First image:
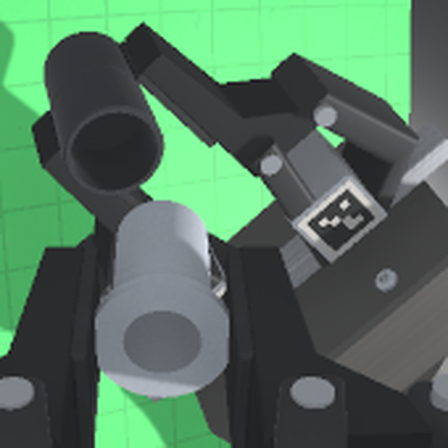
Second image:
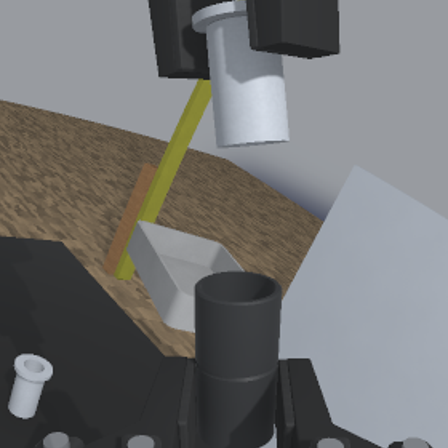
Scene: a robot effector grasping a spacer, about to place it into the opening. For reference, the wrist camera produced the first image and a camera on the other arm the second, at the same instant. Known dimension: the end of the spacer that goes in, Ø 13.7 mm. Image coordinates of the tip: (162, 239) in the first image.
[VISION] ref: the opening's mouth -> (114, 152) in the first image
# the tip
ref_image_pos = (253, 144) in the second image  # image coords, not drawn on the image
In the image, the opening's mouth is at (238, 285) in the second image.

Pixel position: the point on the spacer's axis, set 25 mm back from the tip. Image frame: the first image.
(162, 339)
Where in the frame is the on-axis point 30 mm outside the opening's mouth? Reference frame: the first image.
(148, 246)
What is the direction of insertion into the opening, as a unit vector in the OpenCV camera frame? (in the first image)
[-0.25, -0.55, 0.80]
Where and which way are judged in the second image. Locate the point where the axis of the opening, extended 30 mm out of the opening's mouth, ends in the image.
(242, 139)
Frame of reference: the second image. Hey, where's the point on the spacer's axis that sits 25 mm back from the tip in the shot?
(241, 17)
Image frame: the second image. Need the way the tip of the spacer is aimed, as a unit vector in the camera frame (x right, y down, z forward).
[0.09, 0.95, 0.31]
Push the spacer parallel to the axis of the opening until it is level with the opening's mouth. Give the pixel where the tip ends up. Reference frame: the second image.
(248, 288)
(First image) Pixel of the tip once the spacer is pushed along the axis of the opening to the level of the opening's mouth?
(127, 148)
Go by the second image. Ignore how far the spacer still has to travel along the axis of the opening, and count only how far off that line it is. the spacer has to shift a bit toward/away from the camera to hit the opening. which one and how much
away, 1.1 mm
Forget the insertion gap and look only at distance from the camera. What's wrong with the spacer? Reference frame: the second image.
Too close to the camera.
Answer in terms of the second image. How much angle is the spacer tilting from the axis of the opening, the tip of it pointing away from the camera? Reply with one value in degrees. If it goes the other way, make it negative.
-11
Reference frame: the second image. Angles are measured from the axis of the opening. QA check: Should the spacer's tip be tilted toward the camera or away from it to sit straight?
The tip should be tilted 11° away from the camera.
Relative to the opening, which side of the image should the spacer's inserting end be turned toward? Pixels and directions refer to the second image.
Left
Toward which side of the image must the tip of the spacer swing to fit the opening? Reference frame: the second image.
Left
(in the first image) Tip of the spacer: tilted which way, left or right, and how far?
11° to the right
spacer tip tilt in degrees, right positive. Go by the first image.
11
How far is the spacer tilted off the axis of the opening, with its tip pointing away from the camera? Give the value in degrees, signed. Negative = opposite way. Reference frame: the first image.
7
